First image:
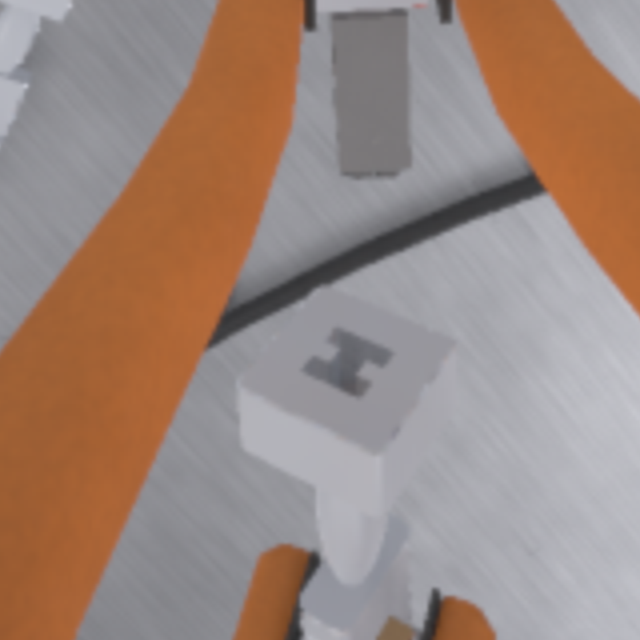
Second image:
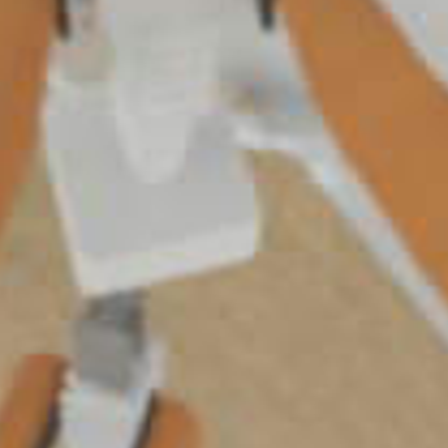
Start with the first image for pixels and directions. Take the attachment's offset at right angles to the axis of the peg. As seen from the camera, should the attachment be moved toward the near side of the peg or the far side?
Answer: near
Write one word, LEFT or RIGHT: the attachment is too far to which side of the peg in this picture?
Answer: LEFT
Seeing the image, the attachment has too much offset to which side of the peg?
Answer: The left
